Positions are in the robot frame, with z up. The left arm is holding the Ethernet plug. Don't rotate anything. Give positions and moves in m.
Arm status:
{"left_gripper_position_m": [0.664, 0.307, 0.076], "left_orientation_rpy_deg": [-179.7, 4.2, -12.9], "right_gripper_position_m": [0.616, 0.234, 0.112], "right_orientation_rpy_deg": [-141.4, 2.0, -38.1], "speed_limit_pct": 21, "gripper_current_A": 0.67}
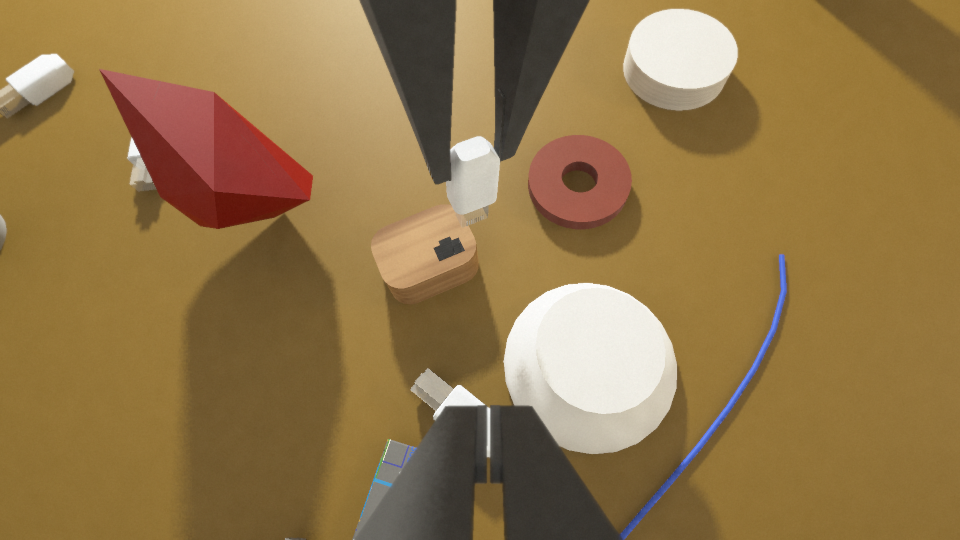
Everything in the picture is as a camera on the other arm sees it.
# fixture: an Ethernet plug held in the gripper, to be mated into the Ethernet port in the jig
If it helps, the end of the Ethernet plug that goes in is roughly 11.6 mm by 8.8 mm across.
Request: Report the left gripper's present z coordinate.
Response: 0.076 m

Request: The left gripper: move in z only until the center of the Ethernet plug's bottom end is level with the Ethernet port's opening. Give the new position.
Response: [0.664, 0.307, 0.056]

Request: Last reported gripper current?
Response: 0.67 A
